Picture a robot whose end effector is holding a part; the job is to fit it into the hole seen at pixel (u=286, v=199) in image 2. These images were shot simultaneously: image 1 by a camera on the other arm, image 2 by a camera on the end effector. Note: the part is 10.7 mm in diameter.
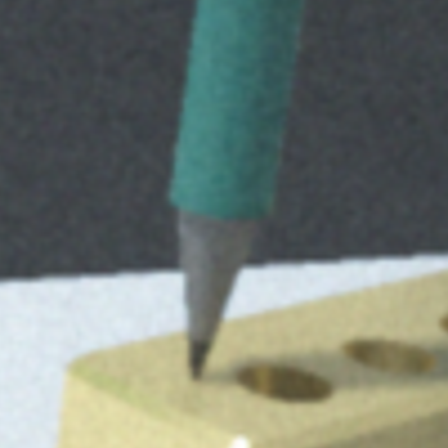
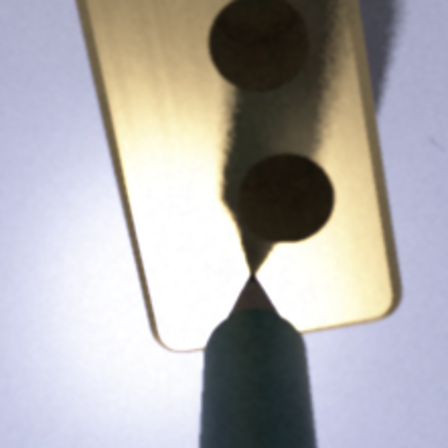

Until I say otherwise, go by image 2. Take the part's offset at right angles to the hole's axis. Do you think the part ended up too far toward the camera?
No

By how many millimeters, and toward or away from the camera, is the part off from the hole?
9.2 mm away from the camera.
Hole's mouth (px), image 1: [284, 383]
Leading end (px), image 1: [194, 378]
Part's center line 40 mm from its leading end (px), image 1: [248, 18]
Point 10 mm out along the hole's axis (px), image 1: [298, 298]
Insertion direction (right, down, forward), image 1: [-0.10, 0.93, 0.36]
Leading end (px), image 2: [252, 276]
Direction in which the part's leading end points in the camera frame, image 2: [-0.02, -0.33, 0.95]
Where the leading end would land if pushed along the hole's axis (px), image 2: [252, 276]
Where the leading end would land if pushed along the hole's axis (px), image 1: [194, 380]

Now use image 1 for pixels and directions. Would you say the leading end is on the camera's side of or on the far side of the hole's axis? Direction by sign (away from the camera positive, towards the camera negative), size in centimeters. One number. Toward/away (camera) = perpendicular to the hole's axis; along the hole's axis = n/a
-0.32
